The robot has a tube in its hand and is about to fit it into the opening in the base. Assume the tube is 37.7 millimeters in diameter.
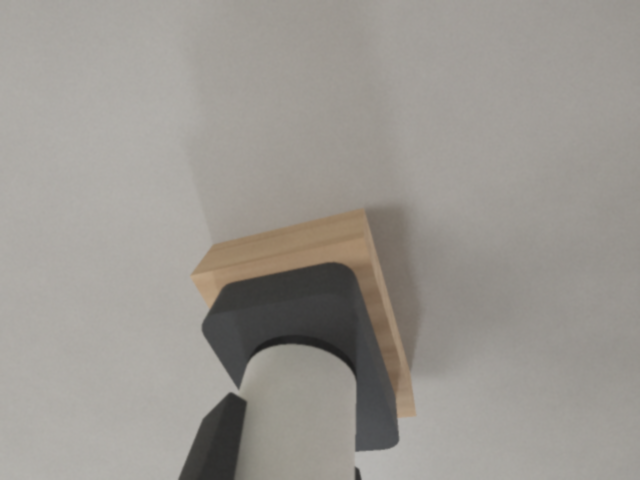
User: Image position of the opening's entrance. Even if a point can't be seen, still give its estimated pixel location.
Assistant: x=301, y=375

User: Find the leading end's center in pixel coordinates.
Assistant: x=300, y=382

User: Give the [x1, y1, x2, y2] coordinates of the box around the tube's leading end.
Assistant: [246, 344, 355, 414]

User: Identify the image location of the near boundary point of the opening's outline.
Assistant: x=308, y=336

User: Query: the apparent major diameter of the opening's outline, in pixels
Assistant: 110 px

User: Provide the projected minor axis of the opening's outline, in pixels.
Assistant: 73 px

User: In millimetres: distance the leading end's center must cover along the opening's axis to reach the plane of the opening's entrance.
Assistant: 3.0 mm

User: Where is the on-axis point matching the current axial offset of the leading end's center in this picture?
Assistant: x=300, y=382

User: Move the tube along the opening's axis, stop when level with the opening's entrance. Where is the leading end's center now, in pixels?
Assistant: x=301, y=374

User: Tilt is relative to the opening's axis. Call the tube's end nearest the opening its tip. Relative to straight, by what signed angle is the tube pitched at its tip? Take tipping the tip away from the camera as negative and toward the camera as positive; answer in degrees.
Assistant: +3°

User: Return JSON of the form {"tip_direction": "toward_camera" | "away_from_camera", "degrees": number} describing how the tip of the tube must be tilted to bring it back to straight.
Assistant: {"tip_direction": "away_from_camera", "degrees": 3}
